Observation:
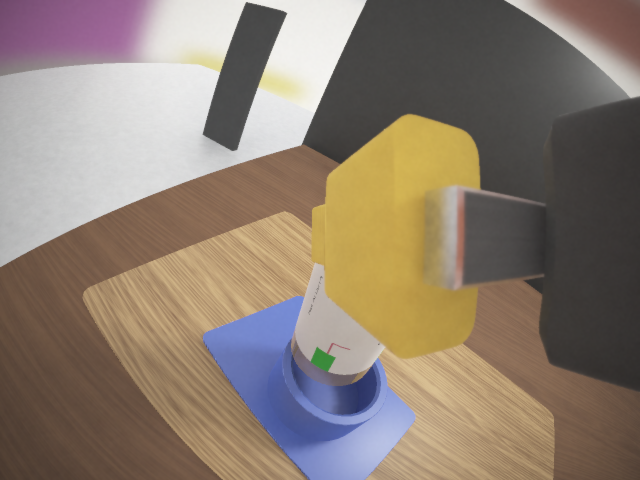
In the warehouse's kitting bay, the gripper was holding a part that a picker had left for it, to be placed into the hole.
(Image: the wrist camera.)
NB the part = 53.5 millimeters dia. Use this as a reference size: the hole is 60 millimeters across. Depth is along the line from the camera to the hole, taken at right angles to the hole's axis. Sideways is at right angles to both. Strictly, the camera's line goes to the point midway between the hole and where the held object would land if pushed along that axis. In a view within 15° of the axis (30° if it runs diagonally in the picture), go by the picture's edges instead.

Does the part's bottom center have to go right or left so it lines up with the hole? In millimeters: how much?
right, 12.2 mm
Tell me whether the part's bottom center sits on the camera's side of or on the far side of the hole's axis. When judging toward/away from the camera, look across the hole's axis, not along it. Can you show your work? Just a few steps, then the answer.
Bottom at [331, 350], hole at [338, 371]
Gap along the axis ≈ 5.9 mm
Pushed straight in, it lands at [327, 355]
Its miss has a component of 6.1 px away from the camera
Scale that way ≈ 1.16 px/mm
Offset = 6.1 / 1.16 = 5.3 mm
So: far side
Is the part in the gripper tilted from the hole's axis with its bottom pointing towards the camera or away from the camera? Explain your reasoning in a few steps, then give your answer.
If it were straight, the part would be seen about 42° from end-on
It's seen about 35° from end-on
Its back end leans 42 - 35 = 7° towards the camera, so its bottom points away from the camera
So: away
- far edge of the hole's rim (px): [358, 346]
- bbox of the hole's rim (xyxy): [294, 334, 378, 413]
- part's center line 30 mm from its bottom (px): [345, 323]
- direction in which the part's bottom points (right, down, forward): [-0.23, 0.78, 0.59]
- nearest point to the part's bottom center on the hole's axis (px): [342, 367]
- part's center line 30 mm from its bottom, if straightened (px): [352, 323]
